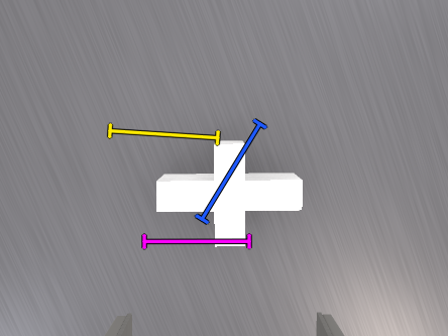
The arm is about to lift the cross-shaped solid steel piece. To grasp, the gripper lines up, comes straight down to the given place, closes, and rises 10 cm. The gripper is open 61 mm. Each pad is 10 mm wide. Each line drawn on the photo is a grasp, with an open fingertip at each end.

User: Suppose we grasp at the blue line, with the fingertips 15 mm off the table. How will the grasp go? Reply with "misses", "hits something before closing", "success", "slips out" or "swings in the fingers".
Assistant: success
